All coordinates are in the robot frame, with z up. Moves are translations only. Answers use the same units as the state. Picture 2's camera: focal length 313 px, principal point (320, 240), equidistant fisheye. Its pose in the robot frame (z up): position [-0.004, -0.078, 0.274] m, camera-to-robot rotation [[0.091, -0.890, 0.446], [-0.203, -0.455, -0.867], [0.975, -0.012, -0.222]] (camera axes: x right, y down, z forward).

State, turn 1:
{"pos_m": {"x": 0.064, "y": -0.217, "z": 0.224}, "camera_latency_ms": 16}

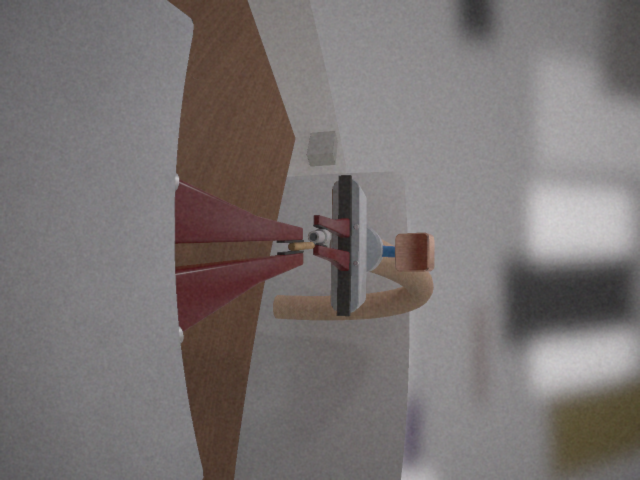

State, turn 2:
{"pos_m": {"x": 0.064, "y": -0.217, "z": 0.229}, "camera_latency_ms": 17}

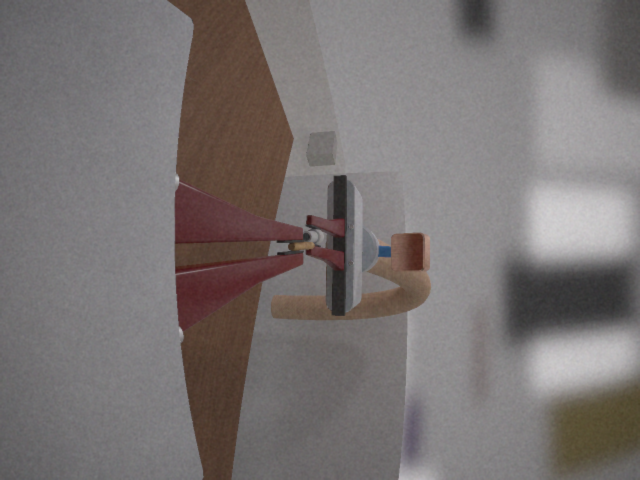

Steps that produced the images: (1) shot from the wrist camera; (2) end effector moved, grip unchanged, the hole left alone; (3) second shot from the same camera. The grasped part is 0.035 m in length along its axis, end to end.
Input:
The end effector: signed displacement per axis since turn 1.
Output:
{"x": 0.000, "y": 0.000, "z": 0.005}

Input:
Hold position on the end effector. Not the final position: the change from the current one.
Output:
{"x": 0.000, "y": 0.000, "z": 0.000}
